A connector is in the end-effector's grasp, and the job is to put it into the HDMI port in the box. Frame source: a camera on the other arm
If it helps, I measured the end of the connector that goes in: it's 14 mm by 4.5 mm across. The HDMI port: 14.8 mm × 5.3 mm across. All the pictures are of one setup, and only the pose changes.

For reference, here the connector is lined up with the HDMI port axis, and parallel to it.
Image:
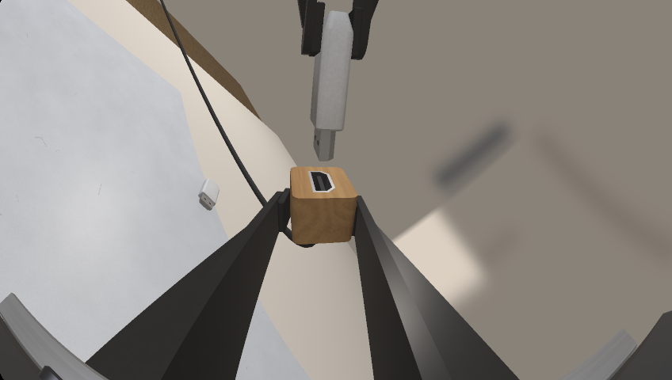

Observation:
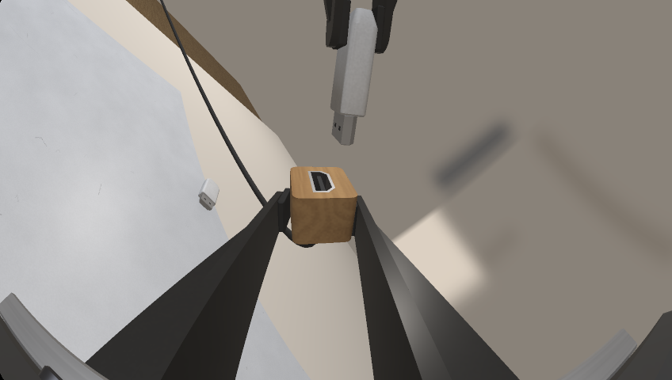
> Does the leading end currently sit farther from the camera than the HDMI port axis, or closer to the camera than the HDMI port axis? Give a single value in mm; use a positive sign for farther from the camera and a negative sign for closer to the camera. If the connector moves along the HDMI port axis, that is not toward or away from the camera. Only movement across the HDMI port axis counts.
5

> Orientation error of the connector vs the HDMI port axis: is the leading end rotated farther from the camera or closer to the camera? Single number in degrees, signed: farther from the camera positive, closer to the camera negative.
-1
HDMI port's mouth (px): [321, 180]
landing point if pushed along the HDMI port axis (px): [338, 175]

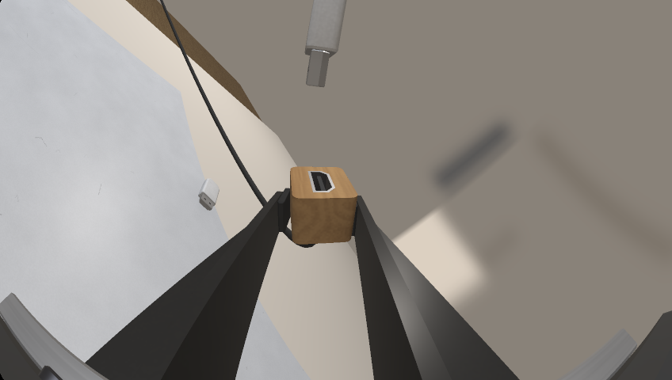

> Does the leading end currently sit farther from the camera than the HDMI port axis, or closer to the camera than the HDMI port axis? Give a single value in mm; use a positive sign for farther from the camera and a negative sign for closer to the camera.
-4

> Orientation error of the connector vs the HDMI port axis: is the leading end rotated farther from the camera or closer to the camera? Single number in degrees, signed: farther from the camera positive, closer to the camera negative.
0
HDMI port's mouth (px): [321, 180]
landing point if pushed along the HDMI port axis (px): [308, 185]

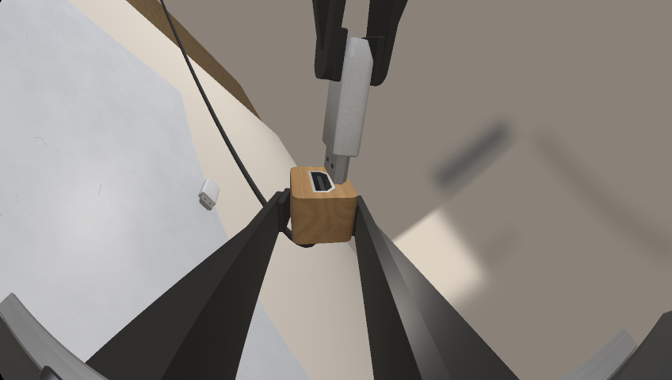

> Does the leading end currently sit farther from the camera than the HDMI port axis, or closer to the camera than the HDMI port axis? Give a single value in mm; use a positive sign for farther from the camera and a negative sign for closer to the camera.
0

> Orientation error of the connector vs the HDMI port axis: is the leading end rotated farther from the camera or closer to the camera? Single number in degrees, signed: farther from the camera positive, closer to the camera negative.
-1
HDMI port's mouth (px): [321, 180]
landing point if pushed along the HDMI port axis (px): [334, 181]

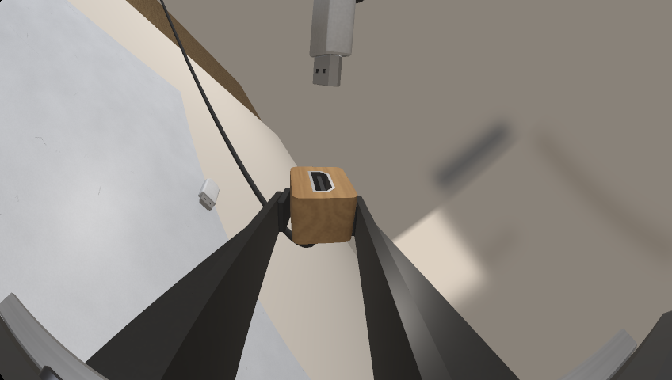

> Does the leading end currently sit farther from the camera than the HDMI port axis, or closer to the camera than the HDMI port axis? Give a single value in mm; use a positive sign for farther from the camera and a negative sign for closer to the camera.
4

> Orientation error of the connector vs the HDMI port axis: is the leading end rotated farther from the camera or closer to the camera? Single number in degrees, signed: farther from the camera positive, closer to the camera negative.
1
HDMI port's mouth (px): [321, 180]
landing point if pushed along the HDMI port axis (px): [319, 175]

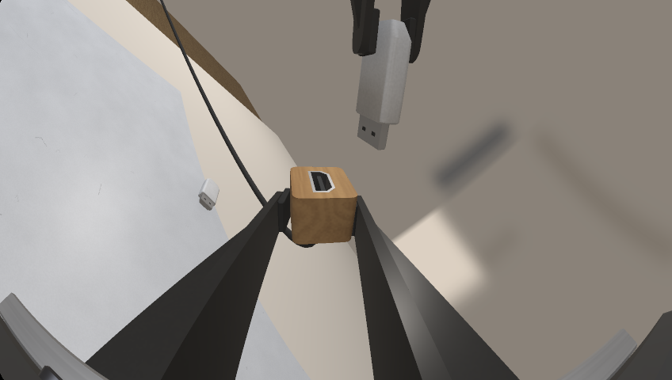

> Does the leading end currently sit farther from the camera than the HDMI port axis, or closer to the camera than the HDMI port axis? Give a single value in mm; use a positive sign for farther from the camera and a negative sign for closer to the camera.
11

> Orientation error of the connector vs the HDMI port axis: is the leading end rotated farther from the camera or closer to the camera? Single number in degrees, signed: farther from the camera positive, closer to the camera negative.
4
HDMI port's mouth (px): [321, 180]
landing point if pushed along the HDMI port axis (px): [367, 173]

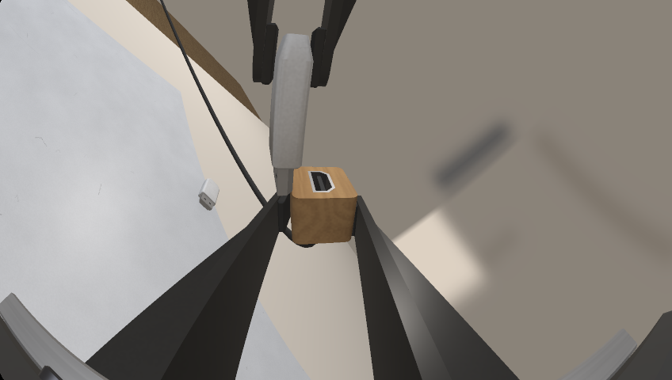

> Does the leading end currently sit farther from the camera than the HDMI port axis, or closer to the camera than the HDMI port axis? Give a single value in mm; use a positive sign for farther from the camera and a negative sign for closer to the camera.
-5

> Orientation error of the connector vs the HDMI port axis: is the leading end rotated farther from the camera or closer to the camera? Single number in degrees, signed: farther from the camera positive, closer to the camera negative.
6
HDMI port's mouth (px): [321, 180]
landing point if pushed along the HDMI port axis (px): [282, 185]

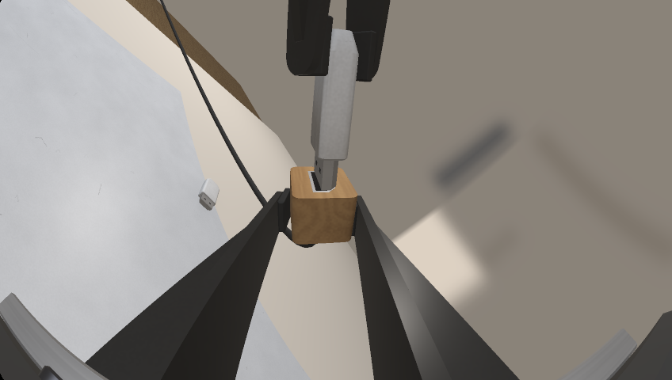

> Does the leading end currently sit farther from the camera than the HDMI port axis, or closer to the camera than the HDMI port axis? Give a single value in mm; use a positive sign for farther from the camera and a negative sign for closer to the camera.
-5

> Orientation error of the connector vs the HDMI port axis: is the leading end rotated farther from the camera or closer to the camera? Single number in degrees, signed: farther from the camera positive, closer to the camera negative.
0
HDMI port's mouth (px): [321, 180]
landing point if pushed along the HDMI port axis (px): [324, 188]
